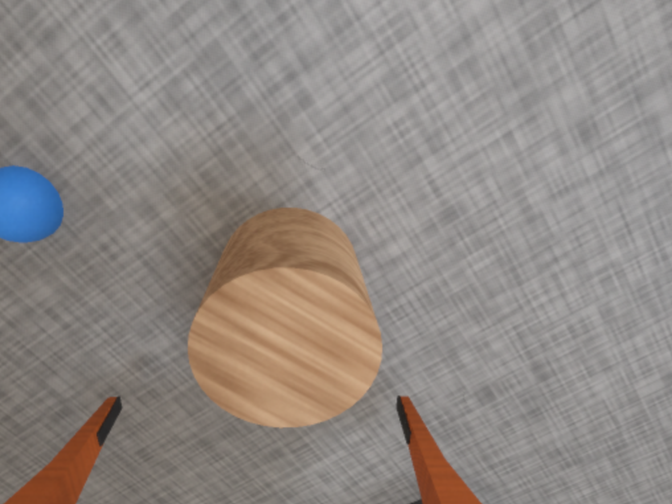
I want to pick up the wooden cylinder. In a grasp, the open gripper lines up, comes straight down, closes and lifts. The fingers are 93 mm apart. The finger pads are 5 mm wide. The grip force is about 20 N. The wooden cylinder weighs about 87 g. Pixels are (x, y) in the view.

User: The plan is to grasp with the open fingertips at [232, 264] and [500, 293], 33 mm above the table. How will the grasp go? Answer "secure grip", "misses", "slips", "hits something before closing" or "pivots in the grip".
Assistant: hits something before closing
